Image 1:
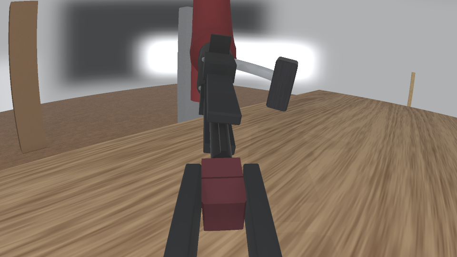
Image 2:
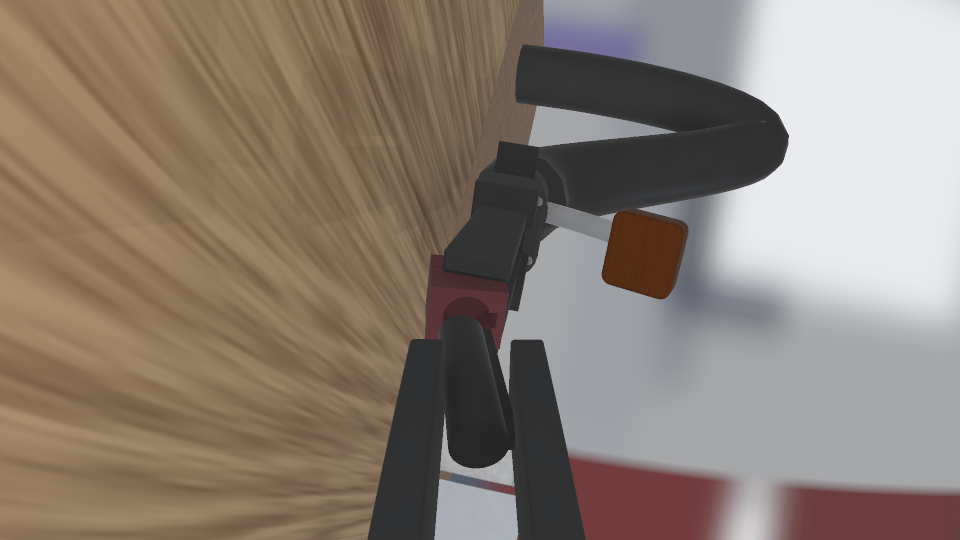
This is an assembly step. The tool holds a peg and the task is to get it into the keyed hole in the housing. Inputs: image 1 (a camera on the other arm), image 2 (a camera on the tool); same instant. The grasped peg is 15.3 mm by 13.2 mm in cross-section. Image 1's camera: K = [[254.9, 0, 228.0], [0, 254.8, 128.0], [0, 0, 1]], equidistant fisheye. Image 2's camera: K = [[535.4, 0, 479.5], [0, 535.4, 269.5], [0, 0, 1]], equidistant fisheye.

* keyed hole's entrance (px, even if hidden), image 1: (220, 174)
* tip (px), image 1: (221, 161)
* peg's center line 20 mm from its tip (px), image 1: (220, 141)
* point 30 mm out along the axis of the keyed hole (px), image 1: (218, 141)
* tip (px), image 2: (460, 334)
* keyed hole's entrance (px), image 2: (466, 318)
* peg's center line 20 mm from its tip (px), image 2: (466, 372)
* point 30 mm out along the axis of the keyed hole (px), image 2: (473, 370)
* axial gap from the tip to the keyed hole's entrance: 13.4 mm
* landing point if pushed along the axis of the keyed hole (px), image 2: (458, 314)
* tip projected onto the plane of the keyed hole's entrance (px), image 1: (223, 177)
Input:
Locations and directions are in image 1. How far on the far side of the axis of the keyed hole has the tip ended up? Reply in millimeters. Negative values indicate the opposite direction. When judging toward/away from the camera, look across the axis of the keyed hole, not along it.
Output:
2.7
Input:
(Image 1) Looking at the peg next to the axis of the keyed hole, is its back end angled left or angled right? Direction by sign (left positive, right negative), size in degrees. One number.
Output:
0
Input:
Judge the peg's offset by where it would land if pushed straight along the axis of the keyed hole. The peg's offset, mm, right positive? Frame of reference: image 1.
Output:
1.2 mm
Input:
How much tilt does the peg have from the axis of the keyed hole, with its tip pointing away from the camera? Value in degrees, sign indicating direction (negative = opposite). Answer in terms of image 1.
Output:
1
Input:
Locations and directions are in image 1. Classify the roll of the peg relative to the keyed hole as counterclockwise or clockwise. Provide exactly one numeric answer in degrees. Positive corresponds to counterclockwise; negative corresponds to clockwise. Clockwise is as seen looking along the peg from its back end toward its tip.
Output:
7
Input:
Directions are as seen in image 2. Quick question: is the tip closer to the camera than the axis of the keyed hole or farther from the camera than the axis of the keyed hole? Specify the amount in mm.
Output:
1.9 mm closer
